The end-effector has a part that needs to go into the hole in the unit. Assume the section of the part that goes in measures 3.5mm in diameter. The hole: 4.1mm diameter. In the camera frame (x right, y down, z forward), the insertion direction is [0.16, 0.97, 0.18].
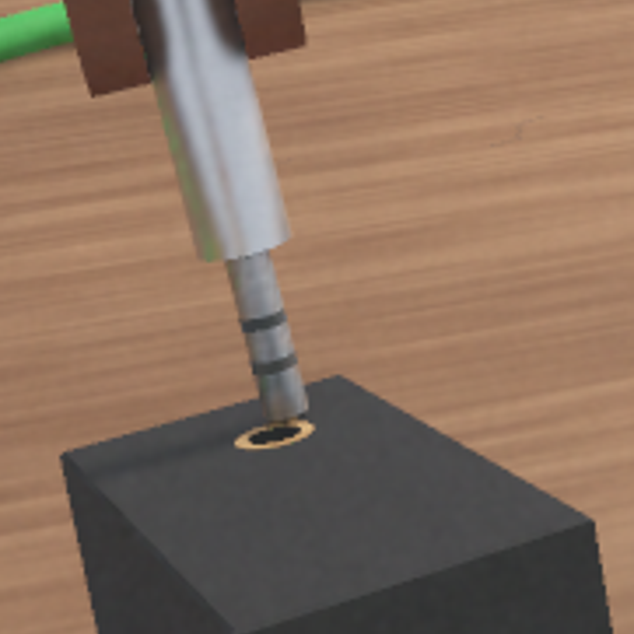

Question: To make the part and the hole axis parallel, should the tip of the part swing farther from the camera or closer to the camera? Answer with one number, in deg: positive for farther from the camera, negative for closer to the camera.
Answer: -1
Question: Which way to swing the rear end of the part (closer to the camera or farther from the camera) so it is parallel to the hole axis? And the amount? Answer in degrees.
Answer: farther, 1 deg
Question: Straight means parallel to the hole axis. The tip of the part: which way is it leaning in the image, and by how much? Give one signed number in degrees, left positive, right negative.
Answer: -3°
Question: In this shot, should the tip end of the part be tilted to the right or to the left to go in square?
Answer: It should be tilted to the left.
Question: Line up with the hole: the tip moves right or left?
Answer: left
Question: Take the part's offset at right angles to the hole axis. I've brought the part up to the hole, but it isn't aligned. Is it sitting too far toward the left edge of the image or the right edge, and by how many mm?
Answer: The right edge, 1 mm
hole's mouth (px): x=274, y=435
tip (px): x=288, y=418
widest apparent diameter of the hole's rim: 55 px
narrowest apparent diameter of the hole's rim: 15 px
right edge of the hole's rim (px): x=301, y=429
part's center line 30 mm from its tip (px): x=192, y=41
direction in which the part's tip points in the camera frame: [0.21, 0.96, 0.20]
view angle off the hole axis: 74 deg
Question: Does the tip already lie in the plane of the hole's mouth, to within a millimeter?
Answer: yes
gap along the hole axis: 0 mm
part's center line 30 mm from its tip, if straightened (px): x=214, y=35
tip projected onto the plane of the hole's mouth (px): x=288, y=421
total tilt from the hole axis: 3 deg
